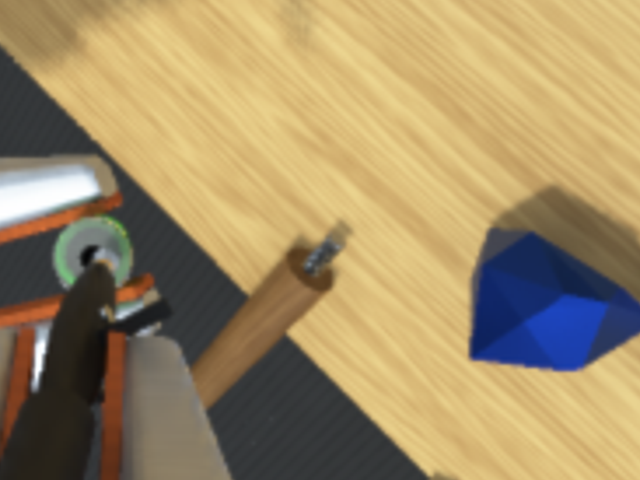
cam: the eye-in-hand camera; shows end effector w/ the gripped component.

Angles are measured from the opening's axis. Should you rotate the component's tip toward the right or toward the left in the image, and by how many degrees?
Toward the left, 6°

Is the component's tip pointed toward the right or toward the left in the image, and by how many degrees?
Toward the right, 6°

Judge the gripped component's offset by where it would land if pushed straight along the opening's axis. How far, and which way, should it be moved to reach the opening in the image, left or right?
1.8 mm left

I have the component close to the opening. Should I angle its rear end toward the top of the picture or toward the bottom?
Top
